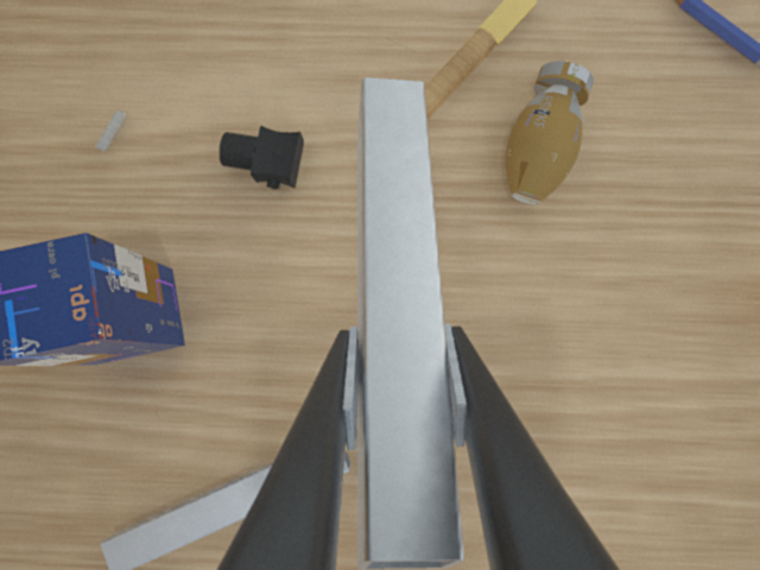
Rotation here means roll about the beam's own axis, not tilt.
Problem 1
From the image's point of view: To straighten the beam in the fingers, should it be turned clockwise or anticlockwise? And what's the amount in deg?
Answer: 8° anticlockwise
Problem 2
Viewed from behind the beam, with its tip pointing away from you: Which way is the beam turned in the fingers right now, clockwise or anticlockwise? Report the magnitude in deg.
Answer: 8° clockwise
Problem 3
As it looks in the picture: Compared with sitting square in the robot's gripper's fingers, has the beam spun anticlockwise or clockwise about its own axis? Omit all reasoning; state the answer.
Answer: Clockwise
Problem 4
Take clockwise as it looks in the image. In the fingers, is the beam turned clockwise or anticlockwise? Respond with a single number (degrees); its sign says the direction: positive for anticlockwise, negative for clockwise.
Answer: -8
